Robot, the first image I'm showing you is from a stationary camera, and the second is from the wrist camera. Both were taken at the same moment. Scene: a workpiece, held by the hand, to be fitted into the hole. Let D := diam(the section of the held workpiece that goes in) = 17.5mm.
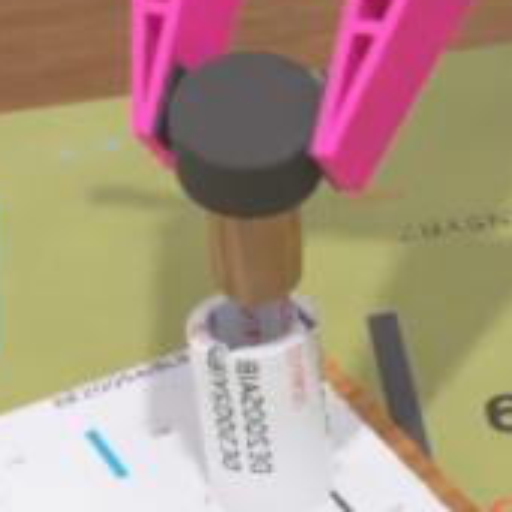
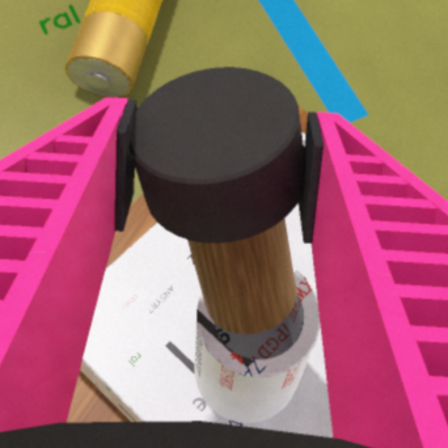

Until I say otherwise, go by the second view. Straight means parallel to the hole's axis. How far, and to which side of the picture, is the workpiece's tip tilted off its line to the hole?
14° to the right
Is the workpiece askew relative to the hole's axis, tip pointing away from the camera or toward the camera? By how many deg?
15 degrees toward
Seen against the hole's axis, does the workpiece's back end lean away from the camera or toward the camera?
Away
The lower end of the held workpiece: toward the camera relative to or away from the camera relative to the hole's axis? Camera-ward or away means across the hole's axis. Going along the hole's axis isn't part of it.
Toward
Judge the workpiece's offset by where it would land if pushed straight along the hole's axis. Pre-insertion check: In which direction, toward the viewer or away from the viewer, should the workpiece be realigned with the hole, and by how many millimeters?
Away from the viewer, 0.8 mm
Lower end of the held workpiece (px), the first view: (256, 268)
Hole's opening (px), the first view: (251, 319)
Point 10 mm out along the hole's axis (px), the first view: (245, 275)
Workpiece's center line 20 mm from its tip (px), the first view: (252, 200)
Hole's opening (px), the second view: (258, 314)
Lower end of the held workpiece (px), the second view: (250, 295)
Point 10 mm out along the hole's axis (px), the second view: (262, 297)
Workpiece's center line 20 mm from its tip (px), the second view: (235, 225)
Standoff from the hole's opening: 11.7 mm
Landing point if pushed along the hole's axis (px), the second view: (246, 315)
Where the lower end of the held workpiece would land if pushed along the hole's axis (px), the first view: (263, 320)
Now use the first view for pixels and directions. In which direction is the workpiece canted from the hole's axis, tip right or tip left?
Left
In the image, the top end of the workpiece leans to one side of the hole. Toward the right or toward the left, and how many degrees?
Toward the right, 3°
